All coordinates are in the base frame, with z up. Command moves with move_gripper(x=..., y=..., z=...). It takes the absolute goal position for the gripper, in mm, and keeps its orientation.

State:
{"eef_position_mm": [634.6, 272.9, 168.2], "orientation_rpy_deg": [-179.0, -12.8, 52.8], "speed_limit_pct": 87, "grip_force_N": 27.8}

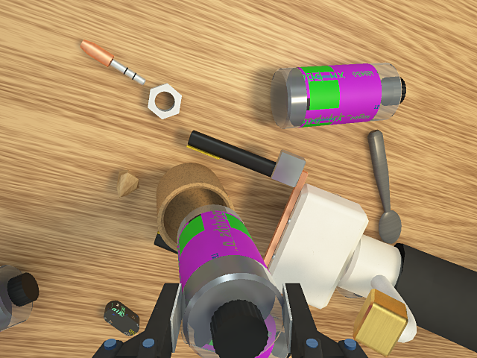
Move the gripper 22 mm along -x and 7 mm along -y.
move_gripper(x=612.6, y=265.9, z=168.2)
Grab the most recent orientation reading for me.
[-179.0, -12.8, 52.8]
